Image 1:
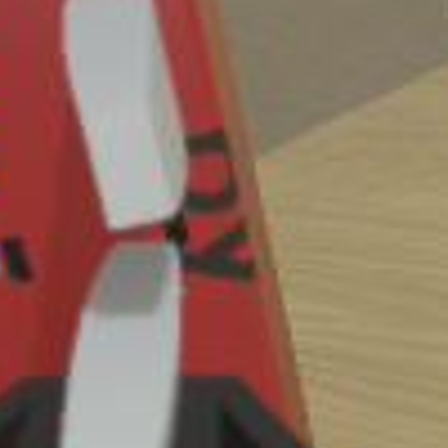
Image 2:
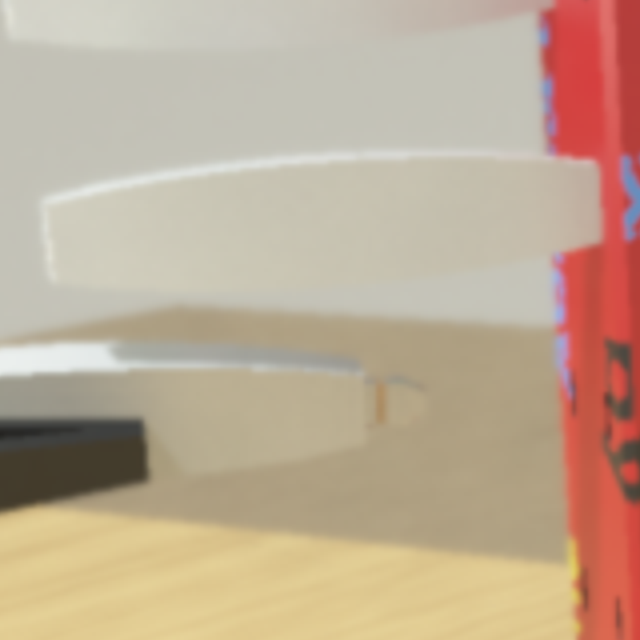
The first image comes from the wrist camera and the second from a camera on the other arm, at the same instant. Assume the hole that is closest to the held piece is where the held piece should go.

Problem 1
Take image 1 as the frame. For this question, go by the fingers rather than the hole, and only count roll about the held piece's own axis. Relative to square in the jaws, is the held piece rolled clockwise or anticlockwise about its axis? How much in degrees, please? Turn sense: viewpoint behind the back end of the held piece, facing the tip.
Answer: 3 degrees clockwise
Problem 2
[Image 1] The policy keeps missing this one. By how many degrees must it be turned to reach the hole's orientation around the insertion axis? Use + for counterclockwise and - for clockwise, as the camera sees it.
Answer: 15°
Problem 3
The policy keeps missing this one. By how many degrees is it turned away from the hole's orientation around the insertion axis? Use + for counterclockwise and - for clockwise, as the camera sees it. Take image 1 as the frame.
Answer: -15°
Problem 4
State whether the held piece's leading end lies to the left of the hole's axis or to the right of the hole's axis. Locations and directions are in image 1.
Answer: Left
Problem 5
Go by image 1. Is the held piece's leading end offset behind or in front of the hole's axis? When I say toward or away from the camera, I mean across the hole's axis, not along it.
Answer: In front
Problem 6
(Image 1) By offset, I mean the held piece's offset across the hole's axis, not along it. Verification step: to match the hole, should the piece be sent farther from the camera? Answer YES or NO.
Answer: YES
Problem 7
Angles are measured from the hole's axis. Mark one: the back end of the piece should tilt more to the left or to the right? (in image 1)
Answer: right
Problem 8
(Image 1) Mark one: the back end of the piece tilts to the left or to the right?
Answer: left
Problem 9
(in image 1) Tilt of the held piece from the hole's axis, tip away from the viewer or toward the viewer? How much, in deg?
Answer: 2 degrees away
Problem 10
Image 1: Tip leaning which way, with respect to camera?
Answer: Away from the camera.
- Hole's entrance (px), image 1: [174, 224]
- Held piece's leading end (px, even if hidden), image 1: [149, 260]
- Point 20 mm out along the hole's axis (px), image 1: [183, 301]
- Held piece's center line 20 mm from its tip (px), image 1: [136, 350]
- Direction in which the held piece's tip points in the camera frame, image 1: [0.00, -0.41, 0.91]
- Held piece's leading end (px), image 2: [425, 399]
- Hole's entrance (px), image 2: [608, 417]
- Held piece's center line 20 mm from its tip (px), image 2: [204, 408]
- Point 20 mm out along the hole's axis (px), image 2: [394, 436]
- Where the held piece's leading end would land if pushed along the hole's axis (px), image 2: [601, 383]
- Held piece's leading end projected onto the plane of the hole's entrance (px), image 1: [145, 200]
